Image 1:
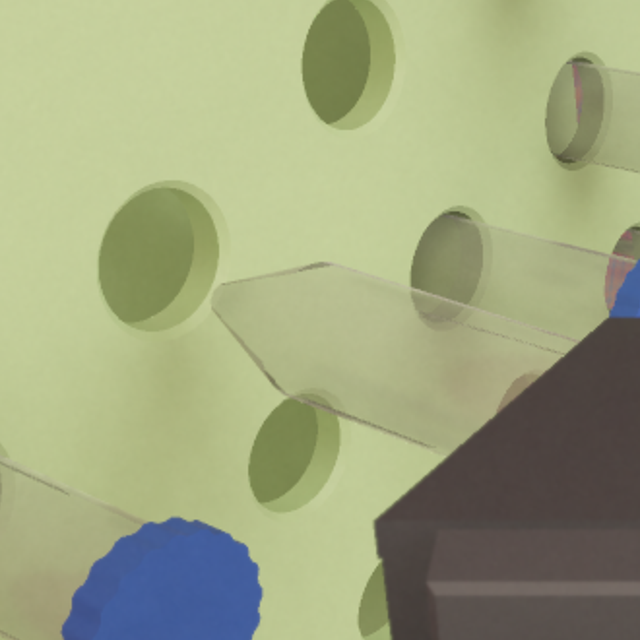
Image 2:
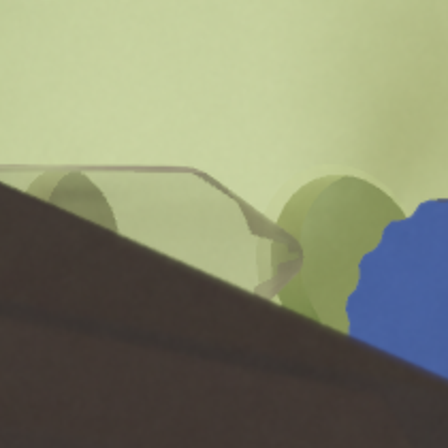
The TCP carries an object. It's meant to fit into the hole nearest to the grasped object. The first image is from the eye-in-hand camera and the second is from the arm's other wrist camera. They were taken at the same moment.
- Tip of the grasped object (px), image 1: x=223, y=299
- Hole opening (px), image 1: x=167, y=262
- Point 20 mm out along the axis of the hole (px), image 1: x=258, y=290
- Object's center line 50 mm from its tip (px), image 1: x=488, y=391
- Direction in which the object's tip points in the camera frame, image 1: [-0.85, -0.29, 0.45]
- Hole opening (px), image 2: x=338, y=268
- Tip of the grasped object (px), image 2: x=285, y=255
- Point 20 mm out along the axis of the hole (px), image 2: x=233, y=281
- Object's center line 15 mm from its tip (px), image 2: x=201, y=259
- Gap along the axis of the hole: 12.6 mm
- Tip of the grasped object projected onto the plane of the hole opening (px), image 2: x=349, y=247
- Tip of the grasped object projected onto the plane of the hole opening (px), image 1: x=167, y=281
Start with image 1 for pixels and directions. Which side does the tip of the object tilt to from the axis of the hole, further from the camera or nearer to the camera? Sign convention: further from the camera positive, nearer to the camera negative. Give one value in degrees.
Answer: -1.8
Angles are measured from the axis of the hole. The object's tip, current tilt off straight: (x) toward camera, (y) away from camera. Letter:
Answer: x
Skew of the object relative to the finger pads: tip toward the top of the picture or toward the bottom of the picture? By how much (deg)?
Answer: Up, 2.0 deg
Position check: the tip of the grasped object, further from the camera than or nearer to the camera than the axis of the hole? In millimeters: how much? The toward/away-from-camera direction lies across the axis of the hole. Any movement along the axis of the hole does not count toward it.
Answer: Further, 1.2 mm
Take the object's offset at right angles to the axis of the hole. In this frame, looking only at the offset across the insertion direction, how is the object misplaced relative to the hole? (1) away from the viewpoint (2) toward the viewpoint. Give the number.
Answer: 1
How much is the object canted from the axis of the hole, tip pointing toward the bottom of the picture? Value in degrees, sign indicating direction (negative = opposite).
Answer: -1.3
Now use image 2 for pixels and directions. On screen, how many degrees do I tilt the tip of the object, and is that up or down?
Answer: 2.2°, up
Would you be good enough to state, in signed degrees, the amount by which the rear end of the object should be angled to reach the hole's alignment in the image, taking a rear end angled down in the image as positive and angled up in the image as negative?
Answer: +2.2°
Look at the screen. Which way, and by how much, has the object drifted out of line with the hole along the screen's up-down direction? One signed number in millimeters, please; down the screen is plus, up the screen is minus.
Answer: -2.2 mm
